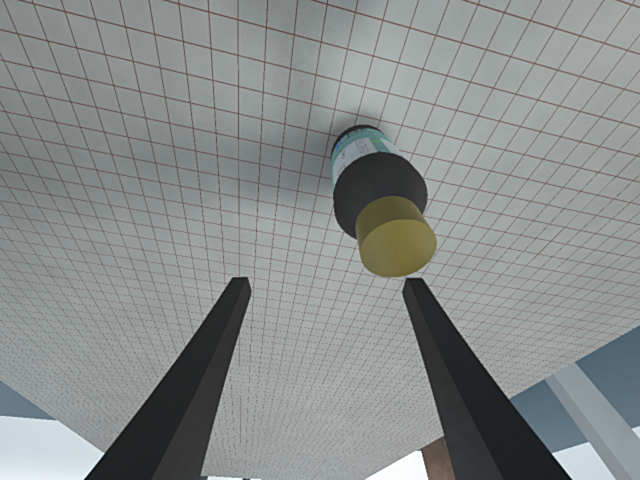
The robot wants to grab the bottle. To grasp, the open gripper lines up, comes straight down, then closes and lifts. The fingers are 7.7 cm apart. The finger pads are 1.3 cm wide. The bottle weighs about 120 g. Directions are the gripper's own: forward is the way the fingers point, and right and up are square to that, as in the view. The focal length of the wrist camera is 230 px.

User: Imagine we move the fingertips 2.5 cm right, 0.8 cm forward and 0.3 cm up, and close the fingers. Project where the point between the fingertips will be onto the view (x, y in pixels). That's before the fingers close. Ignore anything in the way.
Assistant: (373, 268)

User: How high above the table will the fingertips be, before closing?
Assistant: 9.8 cm

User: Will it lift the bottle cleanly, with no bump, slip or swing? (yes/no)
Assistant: no

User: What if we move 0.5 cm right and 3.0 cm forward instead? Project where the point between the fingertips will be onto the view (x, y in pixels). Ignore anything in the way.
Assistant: (333, 247)

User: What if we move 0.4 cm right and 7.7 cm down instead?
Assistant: (331, 360)

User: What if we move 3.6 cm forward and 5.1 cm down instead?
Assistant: (326, 294)

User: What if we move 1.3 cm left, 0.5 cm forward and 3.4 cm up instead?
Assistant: (294, 222)

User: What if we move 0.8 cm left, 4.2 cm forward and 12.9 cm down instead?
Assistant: (318, 343)

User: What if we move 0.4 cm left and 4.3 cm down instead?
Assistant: (319, 332)

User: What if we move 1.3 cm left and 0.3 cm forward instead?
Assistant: (301, 280)

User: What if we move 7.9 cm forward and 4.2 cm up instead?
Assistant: (326, 152)
